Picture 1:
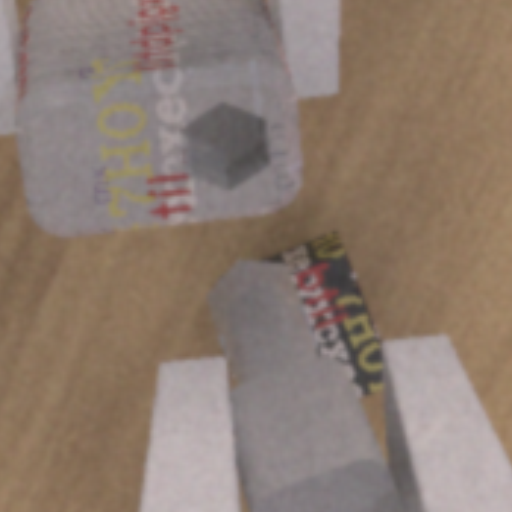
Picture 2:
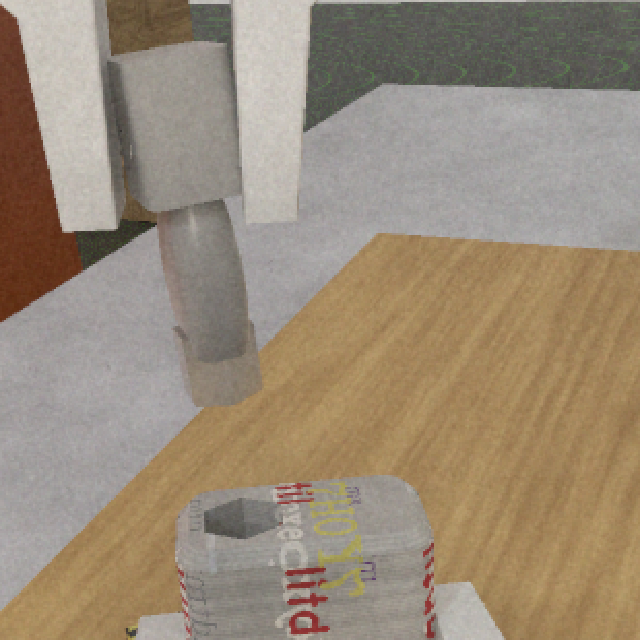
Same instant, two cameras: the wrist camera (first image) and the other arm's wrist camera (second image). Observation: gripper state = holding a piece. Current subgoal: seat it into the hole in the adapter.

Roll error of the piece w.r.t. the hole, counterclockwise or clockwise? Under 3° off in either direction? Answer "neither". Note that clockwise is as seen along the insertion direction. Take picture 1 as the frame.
Counterclockwise
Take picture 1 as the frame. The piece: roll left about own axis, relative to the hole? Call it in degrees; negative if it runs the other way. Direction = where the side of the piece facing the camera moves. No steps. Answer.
14
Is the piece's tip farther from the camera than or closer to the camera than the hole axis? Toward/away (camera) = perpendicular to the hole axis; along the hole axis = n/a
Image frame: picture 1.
Farther
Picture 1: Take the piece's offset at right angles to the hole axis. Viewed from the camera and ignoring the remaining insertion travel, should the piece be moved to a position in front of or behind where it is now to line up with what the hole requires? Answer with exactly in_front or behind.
in_front
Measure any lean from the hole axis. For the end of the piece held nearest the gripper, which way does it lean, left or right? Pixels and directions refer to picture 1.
right
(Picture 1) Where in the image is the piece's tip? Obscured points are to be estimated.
(253, 297)
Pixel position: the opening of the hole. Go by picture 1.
(225, 146)
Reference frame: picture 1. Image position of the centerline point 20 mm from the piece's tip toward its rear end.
(290, 402)
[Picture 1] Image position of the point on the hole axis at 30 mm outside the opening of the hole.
(254, 285)
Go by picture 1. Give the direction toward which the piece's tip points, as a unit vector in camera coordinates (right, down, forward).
[-0.17, -0.43, 0.89]
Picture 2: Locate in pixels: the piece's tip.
(224, 392)
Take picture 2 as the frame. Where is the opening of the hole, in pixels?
(242, 517)
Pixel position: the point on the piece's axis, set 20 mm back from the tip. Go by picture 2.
(196, 239)
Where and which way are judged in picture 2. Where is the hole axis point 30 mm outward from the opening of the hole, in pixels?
(218, 280)
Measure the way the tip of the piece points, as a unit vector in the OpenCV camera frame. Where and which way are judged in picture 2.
[0.14, 0.89, 0.44]
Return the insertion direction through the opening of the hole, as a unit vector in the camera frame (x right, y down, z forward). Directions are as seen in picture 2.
[0.07, 0.90, 0.44]
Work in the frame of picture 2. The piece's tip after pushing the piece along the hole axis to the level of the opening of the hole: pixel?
(233, 474)
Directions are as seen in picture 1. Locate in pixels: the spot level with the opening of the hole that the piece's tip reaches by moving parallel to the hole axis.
(242, 243)
